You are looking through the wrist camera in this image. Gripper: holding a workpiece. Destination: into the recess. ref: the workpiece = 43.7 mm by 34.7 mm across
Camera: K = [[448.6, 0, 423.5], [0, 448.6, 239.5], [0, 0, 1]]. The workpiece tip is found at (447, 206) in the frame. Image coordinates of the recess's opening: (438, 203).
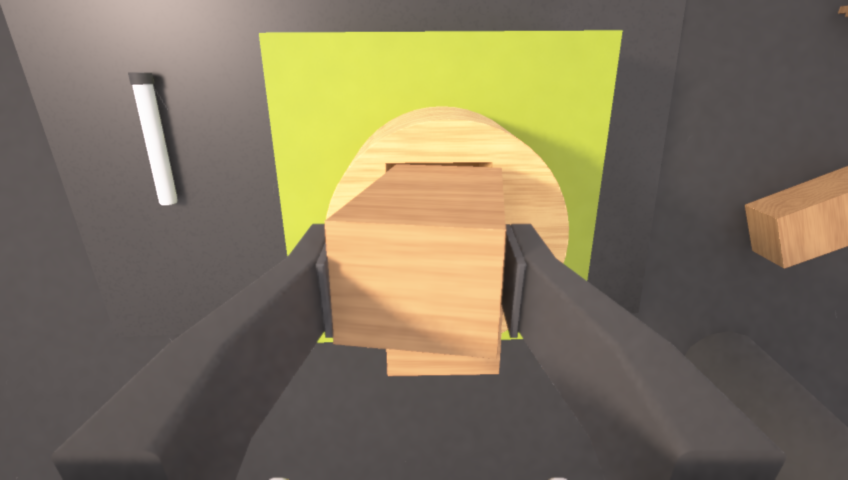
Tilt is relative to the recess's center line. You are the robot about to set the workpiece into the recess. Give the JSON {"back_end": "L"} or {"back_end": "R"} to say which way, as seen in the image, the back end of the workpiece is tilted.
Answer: {"back_end": "L"}
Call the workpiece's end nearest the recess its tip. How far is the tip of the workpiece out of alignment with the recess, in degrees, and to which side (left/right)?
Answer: 9 degrees, right
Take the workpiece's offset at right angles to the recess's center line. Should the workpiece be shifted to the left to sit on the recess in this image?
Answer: Yes
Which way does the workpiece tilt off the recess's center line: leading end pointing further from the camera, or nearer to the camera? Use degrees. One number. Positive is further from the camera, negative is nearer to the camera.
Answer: 4
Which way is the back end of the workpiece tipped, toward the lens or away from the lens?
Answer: Toward the lens
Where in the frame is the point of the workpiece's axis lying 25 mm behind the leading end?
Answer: (440, 223)
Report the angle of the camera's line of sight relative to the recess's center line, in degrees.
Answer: 17
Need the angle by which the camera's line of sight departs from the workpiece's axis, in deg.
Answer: 16
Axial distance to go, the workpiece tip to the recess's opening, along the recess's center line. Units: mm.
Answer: 5 mm
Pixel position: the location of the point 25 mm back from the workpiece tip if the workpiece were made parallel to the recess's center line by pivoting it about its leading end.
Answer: (451, 226)
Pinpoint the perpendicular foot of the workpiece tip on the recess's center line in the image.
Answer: (439, 206)
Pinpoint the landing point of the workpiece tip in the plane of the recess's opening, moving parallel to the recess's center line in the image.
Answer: (446, 203)
